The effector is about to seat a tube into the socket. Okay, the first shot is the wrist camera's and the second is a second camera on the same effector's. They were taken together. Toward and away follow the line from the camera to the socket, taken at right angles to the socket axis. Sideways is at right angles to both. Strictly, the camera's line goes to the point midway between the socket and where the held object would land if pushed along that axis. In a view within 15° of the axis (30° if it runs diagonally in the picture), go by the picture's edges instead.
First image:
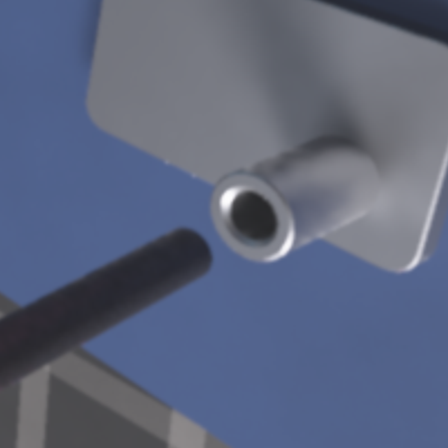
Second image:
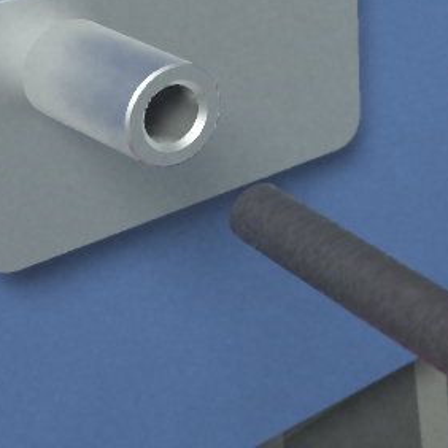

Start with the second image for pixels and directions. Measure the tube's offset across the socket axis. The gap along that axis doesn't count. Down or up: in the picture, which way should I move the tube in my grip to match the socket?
up
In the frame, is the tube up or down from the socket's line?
It's down from the line in the frame.
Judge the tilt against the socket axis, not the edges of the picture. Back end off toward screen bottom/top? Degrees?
Toward screen bottom, 4°
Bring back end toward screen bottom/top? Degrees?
Toward screen top, 4°
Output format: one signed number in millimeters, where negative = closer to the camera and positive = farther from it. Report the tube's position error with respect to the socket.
-2
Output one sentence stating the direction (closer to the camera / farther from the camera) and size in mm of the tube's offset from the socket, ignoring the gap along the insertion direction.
The tube is 2 mm closer to the camera.
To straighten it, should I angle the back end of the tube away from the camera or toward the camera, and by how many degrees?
Away from the camera, 2 degrees
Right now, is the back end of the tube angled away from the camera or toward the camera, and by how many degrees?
Toward the camera, 2 degrees
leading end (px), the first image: [188, 252]
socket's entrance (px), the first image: [249, 216]
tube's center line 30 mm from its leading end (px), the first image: [65, 318]
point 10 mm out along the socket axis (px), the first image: [212, 233]
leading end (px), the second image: [256, 211]
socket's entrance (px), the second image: [175, 116]
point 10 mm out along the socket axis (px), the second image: [219, 136]
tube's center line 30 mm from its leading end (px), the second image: [404, 305]
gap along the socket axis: 25 mm
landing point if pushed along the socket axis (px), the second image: [143, 155]
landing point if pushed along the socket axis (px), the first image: [284, 208]
